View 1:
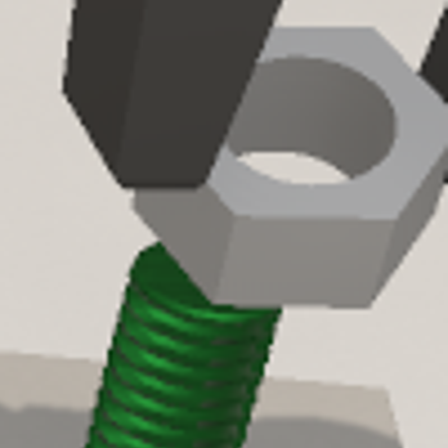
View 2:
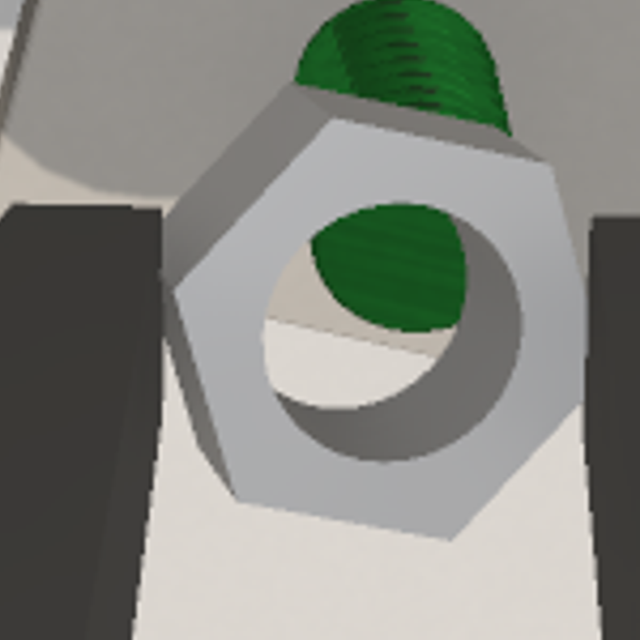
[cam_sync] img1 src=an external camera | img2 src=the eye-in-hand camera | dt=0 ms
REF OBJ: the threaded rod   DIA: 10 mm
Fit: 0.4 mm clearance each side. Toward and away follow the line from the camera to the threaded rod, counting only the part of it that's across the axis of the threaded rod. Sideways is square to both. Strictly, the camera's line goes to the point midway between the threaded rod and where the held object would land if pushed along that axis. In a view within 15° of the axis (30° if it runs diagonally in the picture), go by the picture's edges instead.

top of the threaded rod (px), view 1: (209, 274)
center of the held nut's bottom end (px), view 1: (281, 213)
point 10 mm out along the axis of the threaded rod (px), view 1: (247, 138)
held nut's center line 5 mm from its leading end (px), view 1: (295, 159)
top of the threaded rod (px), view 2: (421, 239)
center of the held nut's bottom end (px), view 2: (344, 285)
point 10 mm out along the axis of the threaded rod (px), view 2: (440, 351)
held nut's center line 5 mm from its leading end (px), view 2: (372, 313)
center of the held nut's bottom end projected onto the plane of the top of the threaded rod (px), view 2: (338, 237)
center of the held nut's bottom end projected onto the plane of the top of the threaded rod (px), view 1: (264, 273)
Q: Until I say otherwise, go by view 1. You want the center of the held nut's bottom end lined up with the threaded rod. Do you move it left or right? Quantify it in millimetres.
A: left, 3 mm
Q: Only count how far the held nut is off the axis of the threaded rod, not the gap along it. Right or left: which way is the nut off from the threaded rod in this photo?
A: It's off to the right.
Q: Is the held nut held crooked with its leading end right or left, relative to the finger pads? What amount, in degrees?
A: right, 14.0 deg
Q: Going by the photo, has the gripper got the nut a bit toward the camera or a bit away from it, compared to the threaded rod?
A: A bit away from the camera, 2 mm.
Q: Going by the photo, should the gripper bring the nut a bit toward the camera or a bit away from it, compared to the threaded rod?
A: A bit toward the camera, 2 mm.
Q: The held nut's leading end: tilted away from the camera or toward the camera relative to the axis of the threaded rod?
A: away
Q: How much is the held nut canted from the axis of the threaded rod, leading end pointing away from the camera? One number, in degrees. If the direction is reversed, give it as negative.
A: +17.6
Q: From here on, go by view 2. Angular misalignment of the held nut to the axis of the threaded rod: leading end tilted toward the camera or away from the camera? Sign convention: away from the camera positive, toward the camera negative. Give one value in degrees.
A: +13.2
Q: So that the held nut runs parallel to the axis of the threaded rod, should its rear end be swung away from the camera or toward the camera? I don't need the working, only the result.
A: away
